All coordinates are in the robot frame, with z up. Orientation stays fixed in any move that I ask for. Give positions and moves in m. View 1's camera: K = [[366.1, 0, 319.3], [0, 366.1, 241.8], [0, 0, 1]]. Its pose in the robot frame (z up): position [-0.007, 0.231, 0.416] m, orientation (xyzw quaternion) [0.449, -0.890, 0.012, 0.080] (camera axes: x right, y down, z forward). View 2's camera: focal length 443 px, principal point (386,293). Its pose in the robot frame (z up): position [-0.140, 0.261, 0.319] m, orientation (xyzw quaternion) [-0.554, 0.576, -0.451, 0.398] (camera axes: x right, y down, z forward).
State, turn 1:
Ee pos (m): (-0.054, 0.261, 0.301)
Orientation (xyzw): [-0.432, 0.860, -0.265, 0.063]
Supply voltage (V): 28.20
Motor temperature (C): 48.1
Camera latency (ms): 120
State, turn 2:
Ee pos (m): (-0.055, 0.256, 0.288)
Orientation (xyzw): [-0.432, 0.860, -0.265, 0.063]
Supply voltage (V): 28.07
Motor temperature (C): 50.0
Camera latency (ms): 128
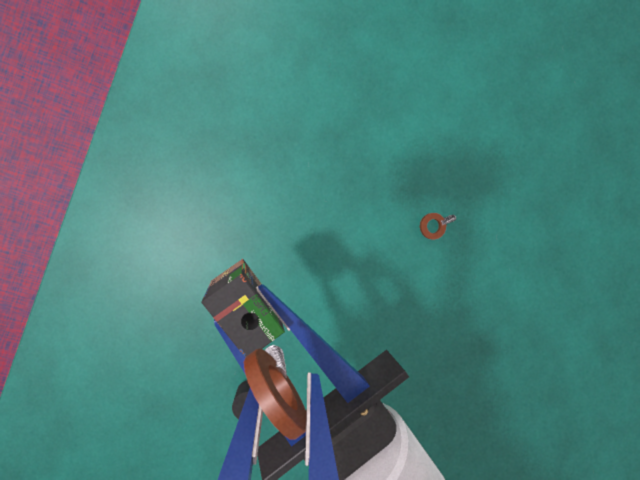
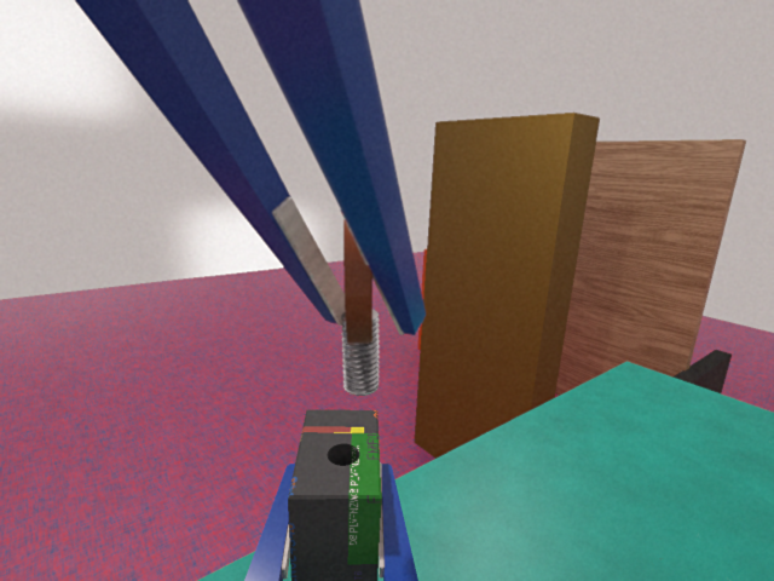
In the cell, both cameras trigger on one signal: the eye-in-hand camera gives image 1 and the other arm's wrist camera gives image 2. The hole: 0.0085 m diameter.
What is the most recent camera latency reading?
128 ms
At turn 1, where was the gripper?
(-0.054, 0.261, 0.301)
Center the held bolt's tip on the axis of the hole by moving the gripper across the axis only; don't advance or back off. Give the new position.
(-0.045, 0.260, 0.289)
